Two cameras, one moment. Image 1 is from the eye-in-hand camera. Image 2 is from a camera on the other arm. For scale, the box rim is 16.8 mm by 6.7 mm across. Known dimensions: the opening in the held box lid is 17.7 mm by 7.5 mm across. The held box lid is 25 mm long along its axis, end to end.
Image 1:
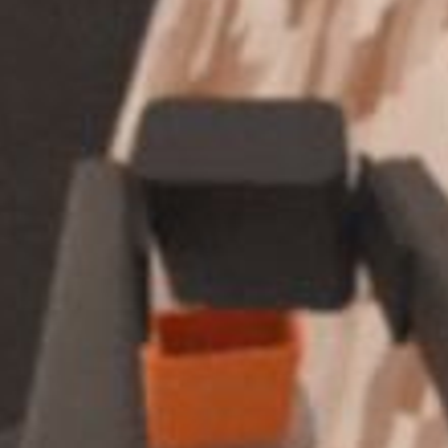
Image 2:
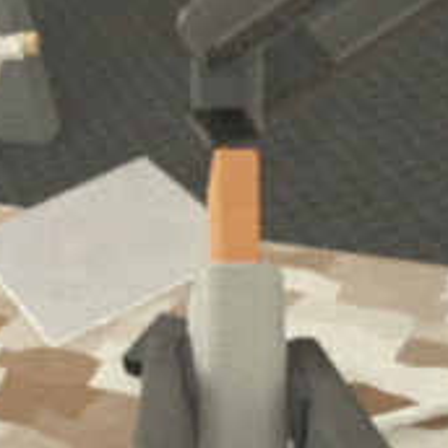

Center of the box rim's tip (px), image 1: (224, 330)
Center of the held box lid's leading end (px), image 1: (264, 271)
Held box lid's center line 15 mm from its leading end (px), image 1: (248, 194)
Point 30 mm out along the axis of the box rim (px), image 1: (244, 169)
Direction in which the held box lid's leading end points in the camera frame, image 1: [0.18, 0.54, 0.82]
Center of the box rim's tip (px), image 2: (231, 173)
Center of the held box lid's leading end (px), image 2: (227, 125)
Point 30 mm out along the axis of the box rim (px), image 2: (229, 18)
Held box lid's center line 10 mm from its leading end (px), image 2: (228, 70)
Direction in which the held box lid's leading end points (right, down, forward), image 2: [-0.02, 0.99, -0.14]
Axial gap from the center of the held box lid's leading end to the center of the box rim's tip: 1.09 cm
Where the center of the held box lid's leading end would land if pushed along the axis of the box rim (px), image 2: (228, 182)
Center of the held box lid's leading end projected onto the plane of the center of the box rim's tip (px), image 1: (256, 325)

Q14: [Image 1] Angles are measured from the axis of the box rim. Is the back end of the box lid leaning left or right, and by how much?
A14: Left, 10°

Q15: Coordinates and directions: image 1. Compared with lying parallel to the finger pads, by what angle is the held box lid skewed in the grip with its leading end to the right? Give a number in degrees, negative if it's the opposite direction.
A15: 11

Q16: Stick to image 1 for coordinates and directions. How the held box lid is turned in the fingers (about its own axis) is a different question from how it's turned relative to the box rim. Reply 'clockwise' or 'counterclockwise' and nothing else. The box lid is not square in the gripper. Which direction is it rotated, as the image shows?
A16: clockwise

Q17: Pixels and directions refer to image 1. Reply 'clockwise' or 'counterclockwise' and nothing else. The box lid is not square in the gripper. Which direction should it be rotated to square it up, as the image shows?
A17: counterclockwise

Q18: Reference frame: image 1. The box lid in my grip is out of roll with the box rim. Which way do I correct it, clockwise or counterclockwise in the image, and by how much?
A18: Counterclockwise, by 15°.

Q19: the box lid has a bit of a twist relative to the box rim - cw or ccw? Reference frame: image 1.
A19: cw

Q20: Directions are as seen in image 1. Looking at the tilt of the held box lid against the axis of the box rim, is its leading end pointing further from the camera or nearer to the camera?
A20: Further

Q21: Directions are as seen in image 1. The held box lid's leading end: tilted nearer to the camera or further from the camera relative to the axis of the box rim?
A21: Further
